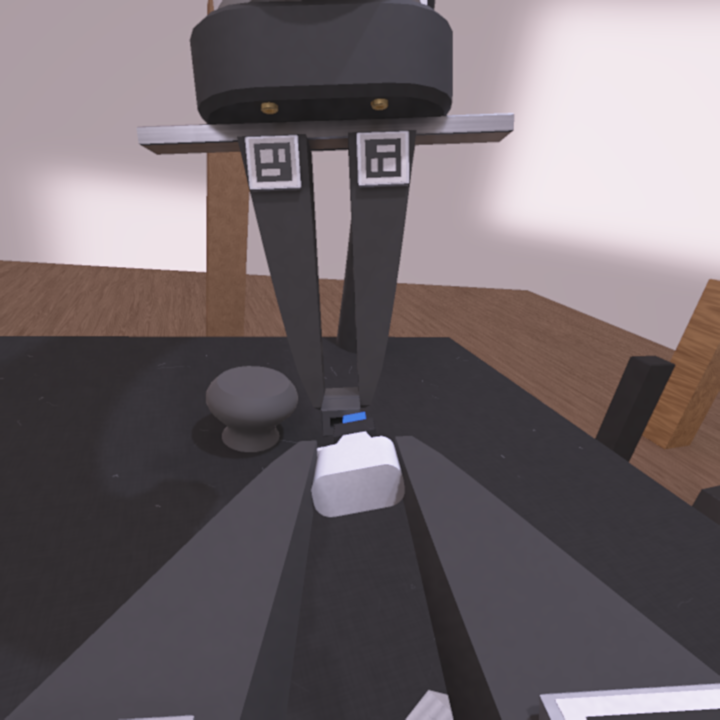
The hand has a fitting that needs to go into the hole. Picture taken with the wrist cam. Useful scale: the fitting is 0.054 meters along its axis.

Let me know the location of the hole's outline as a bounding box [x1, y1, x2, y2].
[329, 416, 352, 428]
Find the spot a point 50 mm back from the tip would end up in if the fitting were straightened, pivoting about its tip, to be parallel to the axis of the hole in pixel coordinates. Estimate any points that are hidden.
(357, 482)
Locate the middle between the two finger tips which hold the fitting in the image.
(356, 455)
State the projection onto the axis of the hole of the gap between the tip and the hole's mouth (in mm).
0.7 mm
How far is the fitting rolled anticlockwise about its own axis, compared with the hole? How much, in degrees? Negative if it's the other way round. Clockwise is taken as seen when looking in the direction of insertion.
8.1
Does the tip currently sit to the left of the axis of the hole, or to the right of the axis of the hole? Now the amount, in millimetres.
Right, 4.8 mm
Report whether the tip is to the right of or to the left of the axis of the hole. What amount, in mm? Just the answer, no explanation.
Right, 4.8 mm
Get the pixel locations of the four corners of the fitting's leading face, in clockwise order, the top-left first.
(343, 415), (364, 411), (366, 421), (345, 425)
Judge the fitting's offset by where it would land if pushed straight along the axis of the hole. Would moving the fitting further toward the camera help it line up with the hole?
No
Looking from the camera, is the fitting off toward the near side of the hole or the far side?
Near side
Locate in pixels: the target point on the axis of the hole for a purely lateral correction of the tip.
(341, 423)
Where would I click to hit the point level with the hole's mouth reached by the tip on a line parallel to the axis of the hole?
(354, 418)
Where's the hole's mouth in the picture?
(341, 422)
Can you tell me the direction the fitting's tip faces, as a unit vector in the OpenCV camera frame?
[-0.03, -0.17, 0.99]
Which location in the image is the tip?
(355, 418)
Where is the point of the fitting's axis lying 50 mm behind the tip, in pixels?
(357, 482)
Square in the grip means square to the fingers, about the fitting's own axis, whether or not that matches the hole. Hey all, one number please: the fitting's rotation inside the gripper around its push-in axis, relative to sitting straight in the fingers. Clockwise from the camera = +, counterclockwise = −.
-8.1°
